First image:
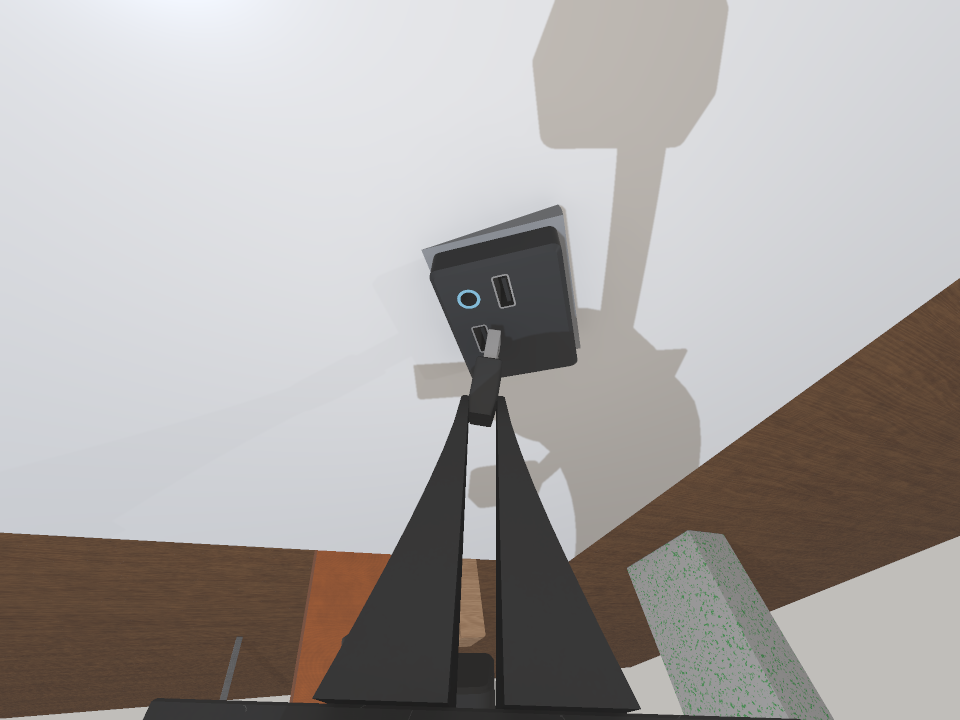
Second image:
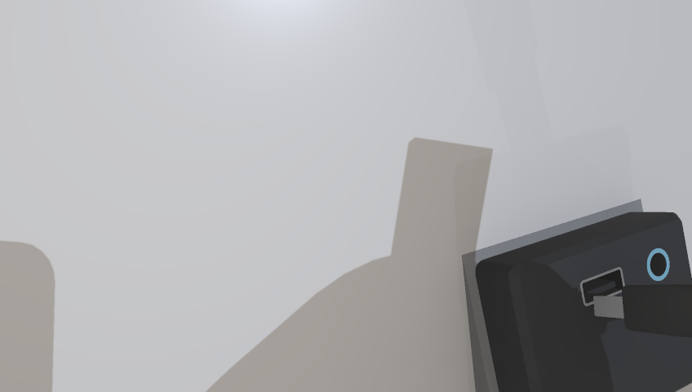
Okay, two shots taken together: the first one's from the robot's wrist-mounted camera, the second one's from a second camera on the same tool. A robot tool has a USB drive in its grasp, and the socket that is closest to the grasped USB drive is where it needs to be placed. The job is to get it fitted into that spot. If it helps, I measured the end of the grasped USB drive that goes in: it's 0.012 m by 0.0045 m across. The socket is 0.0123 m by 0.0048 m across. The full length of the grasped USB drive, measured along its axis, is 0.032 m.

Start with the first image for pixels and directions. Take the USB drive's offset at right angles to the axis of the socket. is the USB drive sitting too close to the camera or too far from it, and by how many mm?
too close to the camera, 2.4 mm

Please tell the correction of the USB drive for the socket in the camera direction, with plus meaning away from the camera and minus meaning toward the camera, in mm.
+2.4 mm

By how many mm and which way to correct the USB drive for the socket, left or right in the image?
4.3 mm left

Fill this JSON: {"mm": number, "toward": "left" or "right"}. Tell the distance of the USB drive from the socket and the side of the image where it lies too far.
{"mm": 4.3, "toward": "right"}

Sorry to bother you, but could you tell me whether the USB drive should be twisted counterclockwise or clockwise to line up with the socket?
Counterclockwise

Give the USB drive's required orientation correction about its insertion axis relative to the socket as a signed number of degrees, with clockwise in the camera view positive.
-16°

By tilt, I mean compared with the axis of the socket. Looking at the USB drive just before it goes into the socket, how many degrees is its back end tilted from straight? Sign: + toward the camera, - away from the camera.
-17°

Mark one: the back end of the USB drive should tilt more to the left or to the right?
right

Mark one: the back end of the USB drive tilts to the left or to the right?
left

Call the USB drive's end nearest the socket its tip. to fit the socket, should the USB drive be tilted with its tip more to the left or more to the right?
left
